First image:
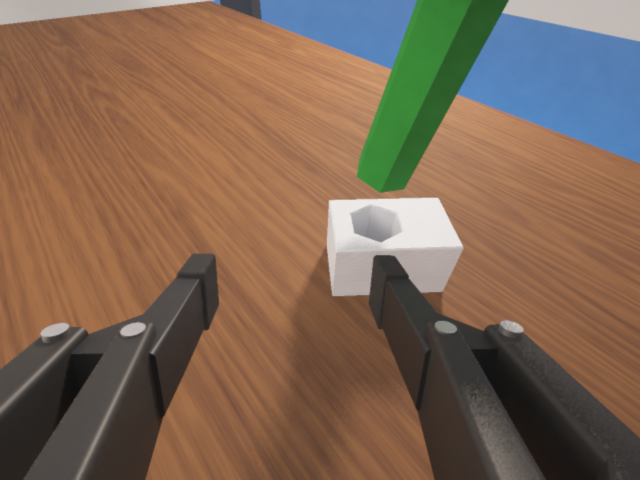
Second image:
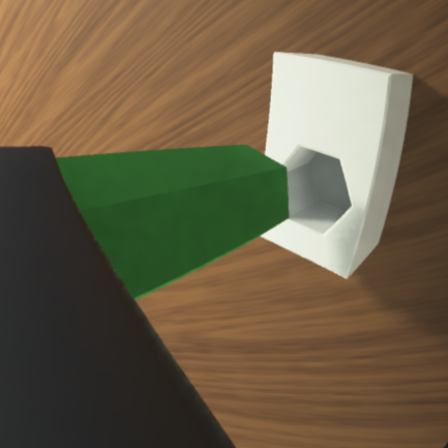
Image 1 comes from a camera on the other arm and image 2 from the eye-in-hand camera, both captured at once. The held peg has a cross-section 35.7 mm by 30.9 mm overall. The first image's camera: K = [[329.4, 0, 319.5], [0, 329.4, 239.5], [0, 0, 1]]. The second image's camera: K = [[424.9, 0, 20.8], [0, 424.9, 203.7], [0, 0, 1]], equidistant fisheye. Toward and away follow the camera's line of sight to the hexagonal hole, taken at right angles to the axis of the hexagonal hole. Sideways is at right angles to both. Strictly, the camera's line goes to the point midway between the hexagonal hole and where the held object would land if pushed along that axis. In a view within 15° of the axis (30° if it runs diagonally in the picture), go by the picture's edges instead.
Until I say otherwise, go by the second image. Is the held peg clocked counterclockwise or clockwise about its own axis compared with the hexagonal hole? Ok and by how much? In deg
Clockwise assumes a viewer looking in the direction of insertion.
clockwise, 12°
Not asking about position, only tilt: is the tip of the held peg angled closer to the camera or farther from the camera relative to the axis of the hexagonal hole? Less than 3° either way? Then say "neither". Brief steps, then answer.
Tip at (249, 193)
50 mm back along its center line: (179, 214)
If it were straight, that would be at (156, 231)
The difference has a component of 25.5 px closer to the camera
At about 2.39 px/mm, that's 25.5 / 2.39 = 10.7 mm
Its back end leans asin(10.7 / 50) = 12° that way, so its tip points farther from the camera
Answer: farther
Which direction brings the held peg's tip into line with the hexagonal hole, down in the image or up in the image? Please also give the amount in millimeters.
down, 9.7 mm
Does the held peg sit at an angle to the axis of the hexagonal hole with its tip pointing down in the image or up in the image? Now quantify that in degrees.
down, 2°
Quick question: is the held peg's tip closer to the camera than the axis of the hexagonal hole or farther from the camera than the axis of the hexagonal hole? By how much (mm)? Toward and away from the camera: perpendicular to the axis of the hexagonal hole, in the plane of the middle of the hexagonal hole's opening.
farther, 9.1 mm
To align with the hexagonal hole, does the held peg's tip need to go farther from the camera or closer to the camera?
closer
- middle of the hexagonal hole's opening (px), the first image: (375, 222)
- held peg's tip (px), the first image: (381, 173)
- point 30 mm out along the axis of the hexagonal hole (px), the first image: (383, 185)
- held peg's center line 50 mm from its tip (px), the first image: (413, 101)
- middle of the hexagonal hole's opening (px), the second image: (311, 191)
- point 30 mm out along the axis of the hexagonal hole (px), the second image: (277, 209)
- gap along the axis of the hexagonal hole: 29.5 mm
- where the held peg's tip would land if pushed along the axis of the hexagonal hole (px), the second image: (285, 177)
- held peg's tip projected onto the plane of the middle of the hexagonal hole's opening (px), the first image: (374, 209)
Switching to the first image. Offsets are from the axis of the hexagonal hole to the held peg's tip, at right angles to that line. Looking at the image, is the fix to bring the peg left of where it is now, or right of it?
The fix is to bring it right.
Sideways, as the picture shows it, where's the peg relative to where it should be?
Too far left
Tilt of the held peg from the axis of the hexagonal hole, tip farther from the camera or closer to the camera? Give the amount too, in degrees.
farther, 5°
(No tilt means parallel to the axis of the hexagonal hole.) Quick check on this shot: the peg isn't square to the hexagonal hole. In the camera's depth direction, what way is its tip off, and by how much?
Away from the camera, 5°
